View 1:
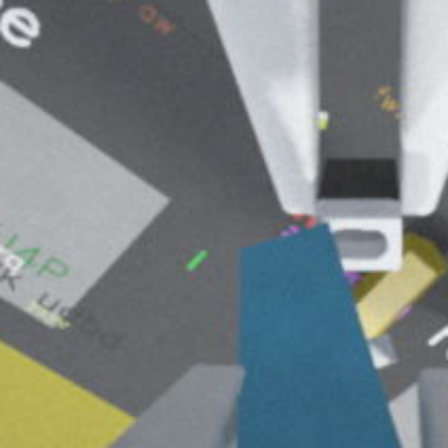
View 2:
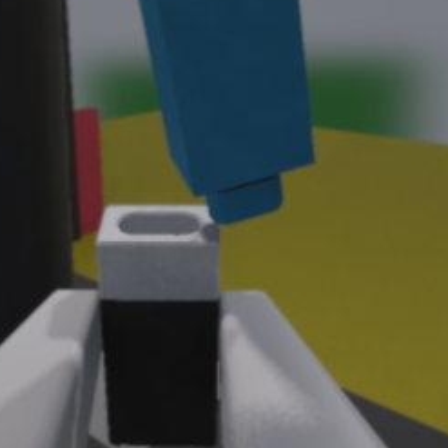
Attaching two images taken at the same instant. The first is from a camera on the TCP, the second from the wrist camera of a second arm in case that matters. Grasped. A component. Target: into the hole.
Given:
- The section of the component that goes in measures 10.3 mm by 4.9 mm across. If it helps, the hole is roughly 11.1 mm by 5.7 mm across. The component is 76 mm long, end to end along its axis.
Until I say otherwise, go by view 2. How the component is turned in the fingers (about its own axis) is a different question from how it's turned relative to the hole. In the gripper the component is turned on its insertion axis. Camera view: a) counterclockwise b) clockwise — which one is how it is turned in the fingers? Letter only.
a

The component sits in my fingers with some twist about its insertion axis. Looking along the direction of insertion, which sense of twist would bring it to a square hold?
Clockwise

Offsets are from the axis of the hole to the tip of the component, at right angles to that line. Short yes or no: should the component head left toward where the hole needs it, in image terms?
Yes

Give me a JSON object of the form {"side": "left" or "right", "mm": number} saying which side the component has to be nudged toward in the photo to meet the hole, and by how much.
{"side": "left", "mm": 12}

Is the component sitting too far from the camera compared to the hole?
Yes

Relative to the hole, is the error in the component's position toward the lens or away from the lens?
Away from the lens

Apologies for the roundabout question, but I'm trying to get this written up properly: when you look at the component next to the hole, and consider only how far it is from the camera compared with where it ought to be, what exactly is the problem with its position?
It's too far from the camera

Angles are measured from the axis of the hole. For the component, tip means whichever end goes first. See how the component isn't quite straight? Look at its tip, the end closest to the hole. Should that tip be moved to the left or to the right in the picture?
Left

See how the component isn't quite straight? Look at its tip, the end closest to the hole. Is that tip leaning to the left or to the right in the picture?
Right

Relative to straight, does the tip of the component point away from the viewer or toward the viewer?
away

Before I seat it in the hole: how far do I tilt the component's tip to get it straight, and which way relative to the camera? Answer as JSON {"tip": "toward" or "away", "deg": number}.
{"tip": "toward", "deg": 4}

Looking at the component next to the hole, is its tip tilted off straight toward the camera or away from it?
Its tip is tilted off away from the camera.

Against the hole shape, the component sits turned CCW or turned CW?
CCW
